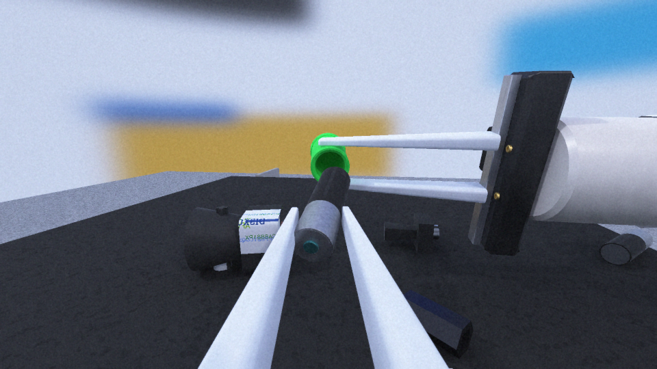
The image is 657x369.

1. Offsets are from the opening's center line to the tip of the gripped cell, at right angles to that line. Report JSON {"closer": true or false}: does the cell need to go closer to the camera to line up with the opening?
{"closer": true}
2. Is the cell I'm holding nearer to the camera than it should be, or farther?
It's farther than it should be.
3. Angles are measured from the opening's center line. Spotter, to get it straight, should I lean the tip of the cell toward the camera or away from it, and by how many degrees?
Away from the camera, 4°
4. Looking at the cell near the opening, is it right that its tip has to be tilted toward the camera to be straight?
No
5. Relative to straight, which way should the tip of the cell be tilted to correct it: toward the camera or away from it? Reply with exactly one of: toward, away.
away
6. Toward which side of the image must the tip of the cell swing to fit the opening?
Left
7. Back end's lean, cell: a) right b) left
b
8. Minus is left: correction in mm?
-2.4 mm
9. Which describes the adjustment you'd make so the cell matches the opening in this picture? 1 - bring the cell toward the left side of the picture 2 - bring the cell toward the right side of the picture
1
